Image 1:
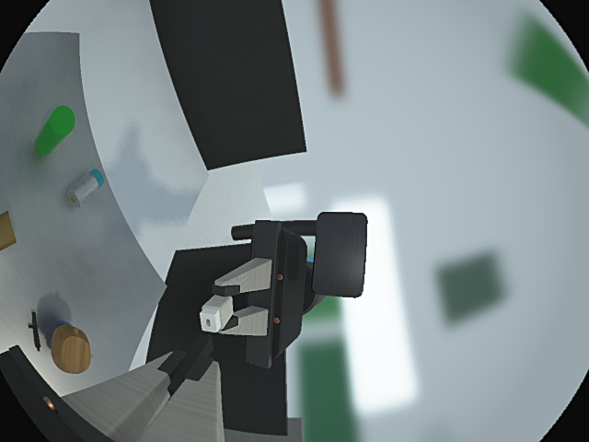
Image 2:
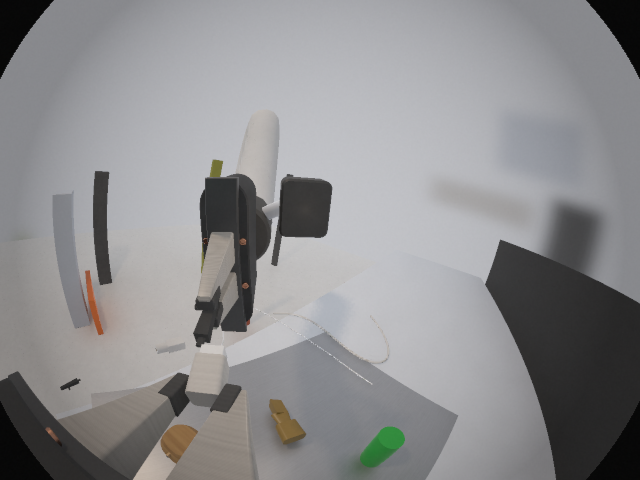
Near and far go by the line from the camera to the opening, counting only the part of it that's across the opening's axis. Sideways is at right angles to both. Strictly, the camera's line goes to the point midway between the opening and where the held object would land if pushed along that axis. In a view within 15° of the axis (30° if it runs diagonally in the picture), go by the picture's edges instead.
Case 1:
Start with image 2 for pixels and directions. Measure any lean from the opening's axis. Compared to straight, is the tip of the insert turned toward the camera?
No
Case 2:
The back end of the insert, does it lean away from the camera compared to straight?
No
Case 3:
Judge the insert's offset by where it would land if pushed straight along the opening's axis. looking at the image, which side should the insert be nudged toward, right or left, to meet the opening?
right
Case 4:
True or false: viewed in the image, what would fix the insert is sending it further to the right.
True
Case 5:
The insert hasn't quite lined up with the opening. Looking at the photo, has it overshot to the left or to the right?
It has overshot to the left.
